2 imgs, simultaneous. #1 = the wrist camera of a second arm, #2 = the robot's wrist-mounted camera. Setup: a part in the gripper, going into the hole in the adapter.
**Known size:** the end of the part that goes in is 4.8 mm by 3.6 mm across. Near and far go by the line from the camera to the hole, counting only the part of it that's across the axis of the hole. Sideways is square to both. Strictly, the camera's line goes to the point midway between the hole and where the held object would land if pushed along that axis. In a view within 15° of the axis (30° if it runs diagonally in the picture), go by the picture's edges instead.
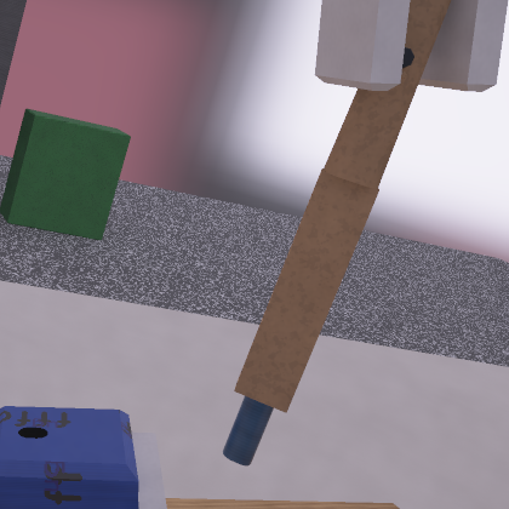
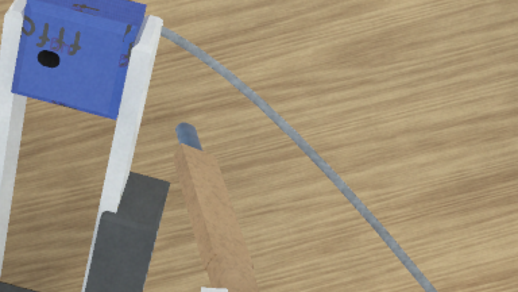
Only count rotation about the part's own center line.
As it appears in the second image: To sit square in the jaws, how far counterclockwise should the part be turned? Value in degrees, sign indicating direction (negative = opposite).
29.1

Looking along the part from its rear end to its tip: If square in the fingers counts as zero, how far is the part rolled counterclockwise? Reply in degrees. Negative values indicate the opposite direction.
-29.1
